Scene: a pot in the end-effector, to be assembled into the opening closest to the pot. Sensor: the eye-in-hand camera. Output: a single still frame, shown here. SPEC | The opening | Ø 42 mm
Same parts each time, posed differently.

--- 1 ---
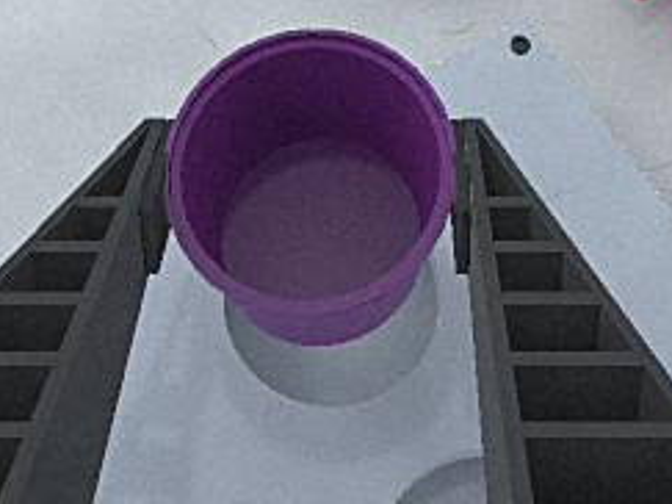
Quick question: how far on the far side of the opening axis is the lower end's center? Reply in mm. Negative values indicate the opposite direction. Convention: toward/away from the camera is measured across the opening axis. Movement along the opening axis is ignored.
+3
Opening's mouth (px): (332, 288)
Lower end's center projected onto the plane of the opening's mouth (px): (319, 270)

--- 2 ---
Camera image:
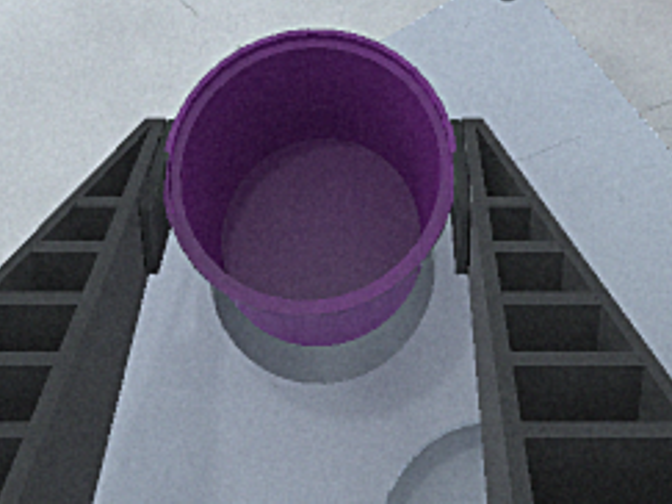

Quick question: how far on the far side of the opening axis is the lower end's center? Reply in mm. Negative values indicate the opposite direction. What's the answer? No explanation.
+3
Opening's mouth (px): (322, 260)
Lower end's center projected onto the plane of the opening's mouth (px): (323, 247)

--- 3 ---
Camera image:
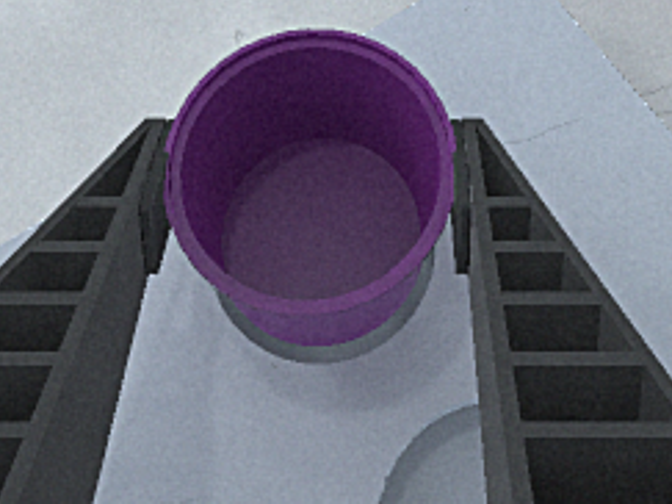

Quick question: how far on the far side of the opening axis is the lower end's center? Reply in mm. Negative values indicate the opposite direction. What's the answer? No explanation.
0
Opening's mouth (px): (322, 241)
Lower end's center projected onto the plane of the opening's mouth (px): (322, 241)

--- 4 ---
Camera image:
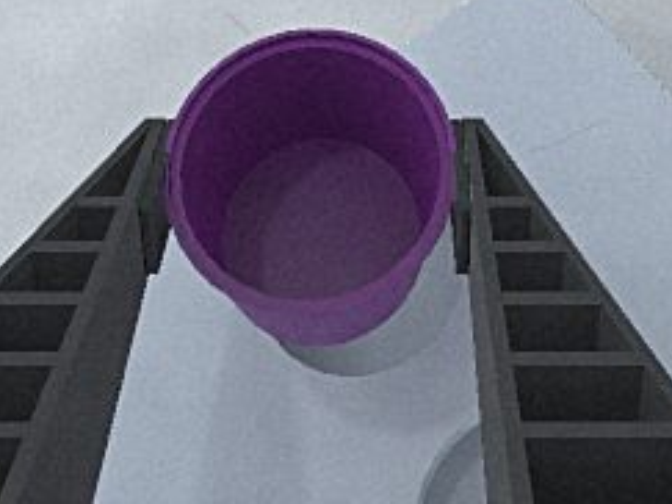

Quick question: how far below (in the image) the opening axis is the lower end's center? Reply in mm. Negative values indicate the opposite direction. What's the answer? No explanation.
0
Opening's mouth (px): (357, 258)
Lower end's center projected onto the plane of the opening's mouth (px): (337, 259)

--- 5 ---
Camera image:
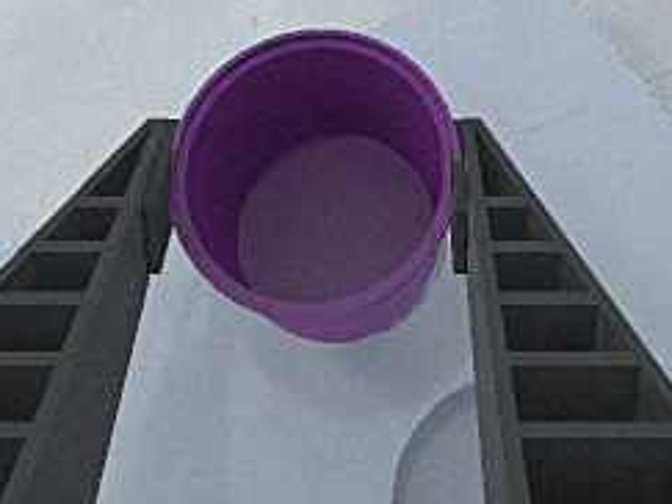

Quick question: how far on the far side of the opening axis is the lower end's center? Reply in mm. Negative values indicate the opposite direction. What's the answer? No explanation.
-4
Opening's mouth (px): (340, 226)
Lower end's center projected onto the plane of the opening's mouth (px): (338, 248)
